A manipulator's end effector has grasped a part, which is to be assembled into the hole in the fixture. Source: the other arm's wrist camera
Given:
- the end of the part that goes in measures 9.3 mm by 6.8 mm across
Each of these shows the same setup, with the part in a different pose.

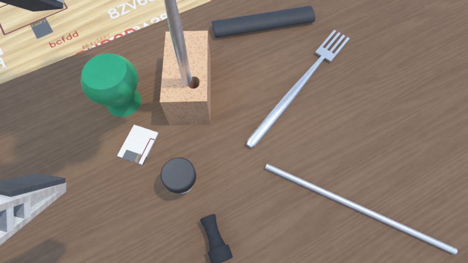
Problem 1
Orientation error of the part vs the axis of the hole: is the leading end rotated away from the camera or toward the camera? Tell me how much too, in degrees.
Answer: away, 2 degrees

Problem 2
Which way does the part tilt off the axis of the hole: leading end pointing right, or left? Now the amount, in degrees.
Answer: left, 1 degree
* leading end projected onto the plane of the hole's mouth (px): [187, 83]
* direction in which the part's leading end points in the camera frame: [-0.02, 0.39, 0.92]

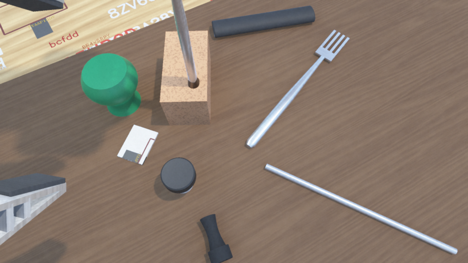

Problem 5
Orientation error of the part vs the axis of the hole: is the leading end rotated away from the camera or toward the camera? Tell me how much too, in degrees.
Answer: 0 degrees

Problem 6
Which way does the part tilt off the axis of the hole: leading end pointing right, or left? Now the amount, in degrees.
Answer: 0 degrees
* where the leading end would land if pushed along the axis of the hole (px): [193, 82]
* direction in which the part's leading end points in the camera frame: [0.00, 0.42, 0.91]

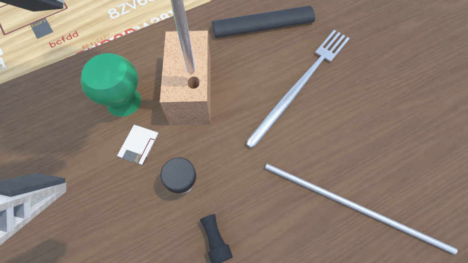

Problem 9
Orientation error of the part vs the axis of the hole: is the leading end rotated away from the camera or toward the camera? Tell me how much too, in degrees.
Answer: 0 degrees

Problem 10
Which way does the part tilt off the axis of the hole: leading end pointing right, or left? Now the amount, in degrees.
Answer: 0 degrees
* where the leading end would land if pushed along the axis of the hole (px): [193, 82]
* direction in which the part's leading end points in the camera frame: [0.00, 0.42, 0.91]

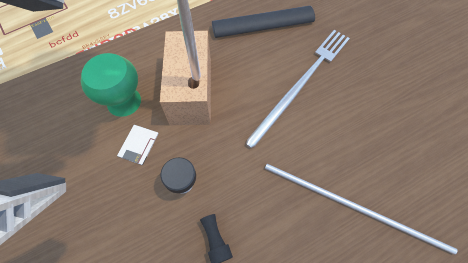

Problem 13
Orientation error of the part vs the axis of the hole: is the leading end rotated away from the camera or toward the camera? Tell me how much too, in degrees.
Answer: 0 degrees

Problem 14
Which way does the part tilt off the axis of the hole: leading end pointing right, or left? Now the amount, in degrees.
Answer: 0 degrees
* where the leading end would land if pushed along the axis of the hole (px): [197, 82]
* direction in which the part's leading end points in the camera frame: [0.00, 0.42, 0.91]

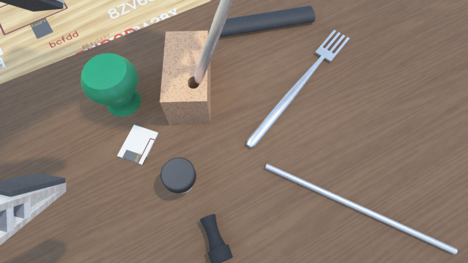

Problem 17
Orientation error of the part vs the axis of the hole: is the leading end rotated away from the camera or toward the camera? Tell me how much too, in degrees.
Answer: toward, 4 degrees

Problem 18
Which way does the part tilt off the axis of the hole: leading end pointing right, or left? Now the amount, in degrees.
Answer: left, 20 degrees
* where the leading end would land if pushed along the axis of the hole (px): [197, 82]
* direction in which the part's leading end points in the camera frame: [-0.33, 0.52, 0.79]

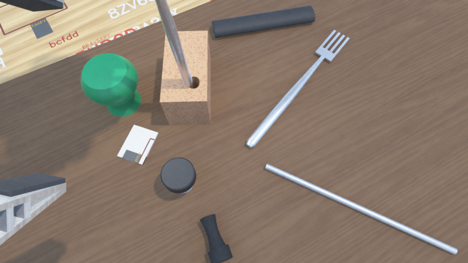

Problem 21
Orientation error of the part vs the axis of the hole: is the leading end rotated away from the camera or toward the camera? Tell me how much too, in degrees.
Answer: away, 1 degree

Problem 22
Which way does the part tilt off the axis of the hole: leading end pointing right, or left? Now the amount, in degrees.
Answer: right, 3 degrees
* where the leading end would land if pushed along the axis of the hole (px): [189, 84]
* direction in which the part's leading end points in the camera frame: [0.05, 0.40, 0.92]

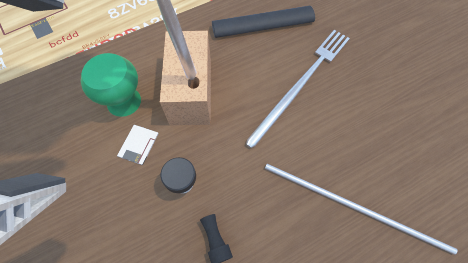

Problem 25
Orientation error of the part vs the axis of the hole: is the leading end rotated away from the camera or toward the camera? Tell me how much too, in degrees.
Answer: 0 degrees

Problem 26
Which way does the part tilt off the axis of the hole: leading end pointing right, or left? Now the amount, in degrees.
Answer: right, 5 degrees
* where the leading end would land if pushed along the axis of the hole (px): [193, 80]
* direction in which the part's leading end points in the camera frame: [0.09, 0.40, 0.91]

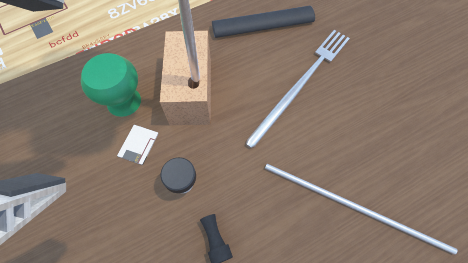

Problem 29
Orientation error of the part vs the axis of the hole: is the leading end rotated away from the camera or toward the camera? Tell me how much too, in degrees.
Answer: 0 degrees

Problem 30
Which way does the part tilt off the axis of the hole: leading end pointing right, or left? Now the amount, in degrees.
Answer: left, 1 degree
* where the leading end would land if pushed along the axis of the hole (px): [196, 82]
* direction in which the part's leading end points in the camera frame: [-0.02, 0.43, 0.90]
